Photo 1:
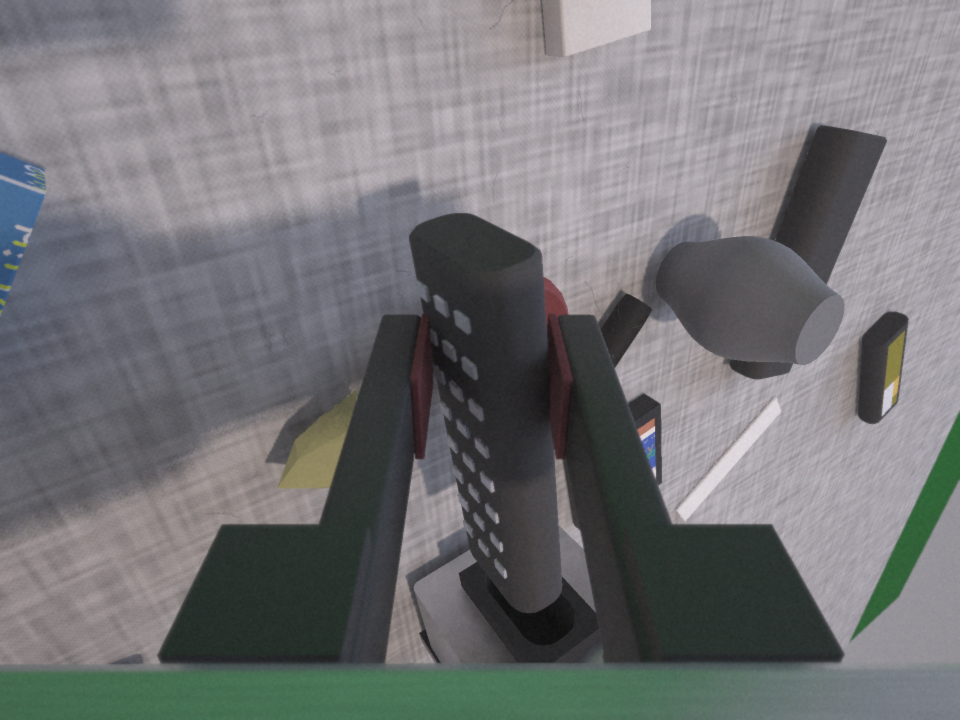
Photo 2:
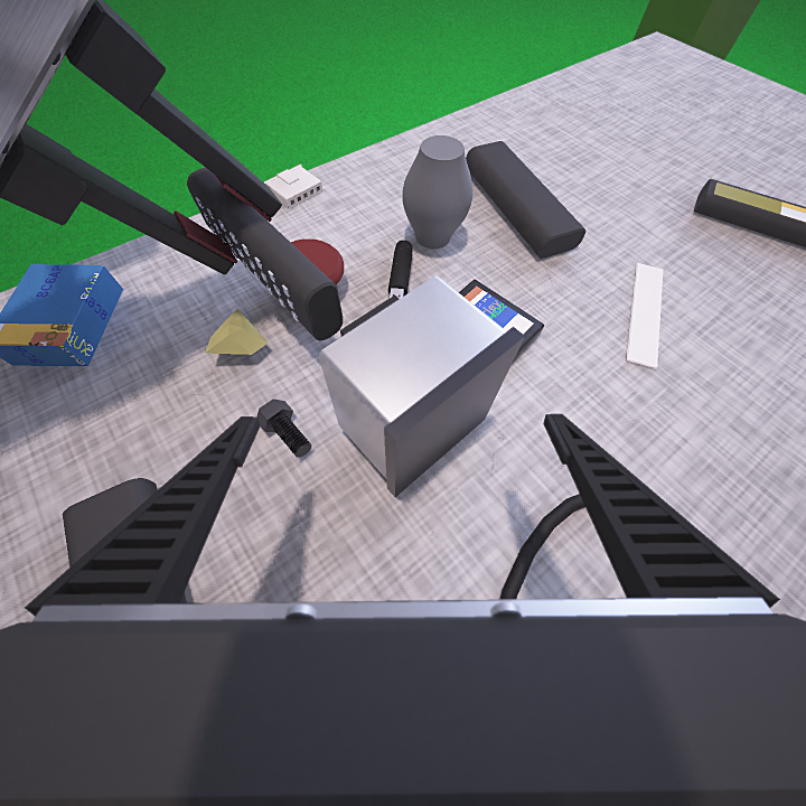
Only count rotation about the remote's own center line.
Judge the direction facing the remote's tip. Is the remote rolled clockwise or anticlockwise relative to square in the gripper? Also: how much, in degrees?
Clockwise, 32°
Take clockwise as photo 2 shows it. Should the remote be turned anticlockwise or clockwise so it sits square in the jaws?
Anticlockwise
